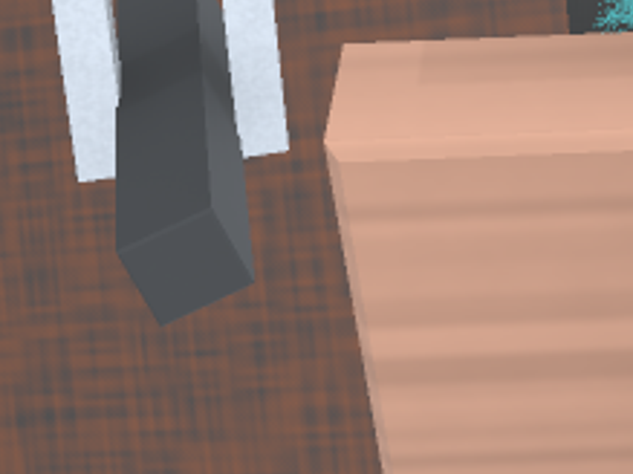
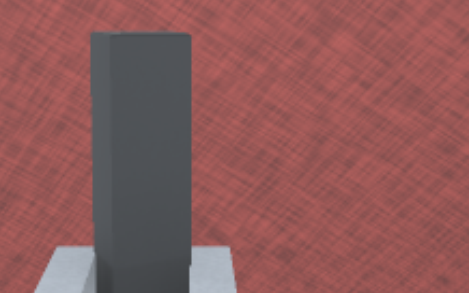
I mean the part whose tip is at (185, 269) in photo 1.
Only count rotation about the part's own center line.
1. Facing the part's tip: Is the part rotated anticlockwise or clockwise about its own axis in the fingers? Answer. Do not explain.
anticlockwise

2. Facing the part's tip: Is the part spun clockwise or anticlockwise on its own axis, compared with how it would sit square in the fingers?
anticlockwise

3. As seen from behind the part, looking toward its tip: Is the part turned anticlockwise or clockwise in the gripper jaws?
clockwise

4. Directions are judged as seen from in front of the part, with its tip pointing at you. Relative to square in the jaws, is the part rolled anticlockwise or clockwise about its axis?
anticlockwise
